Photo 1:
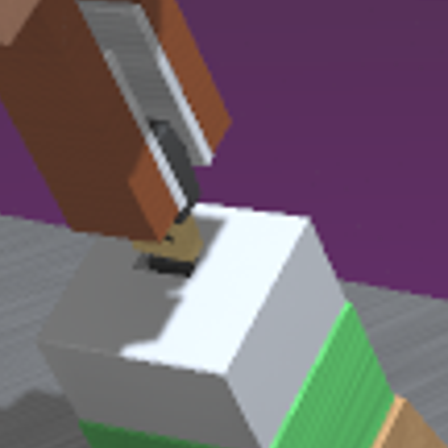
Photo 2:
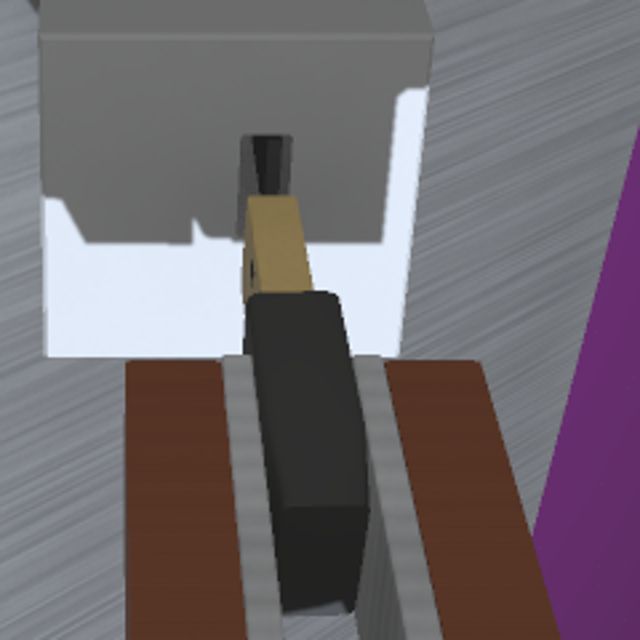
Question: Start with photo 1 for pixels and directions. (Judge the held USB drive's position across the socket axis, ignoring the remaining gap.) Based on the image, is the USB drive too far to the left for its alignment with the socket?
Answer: No

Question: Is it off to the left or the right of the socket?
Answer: right

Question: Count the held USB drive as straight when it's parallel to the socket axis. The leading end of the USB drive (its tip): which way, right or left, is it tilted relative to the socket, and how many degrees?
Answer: Left, 5°

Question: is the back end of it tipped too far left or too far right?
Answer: right

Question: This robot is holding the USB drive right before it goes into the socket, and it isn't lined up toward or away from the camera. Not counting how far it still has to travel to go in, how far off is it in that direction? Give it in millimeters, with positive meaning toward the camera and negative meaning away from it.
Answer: +1.7 mm

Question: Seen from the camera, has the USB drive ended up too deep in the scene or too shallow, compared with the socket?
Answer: Too shallow

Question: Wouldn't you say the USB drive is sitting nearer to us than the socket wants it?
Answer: Yes

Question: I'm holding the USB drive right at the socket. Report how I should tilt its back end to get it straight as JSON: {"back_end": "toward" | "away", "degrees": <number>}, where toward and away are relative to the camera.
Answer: {"back_end": "away", "degrees": 3}

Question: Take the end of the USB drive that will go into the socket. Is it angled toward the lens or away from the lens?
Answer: Away from the lens
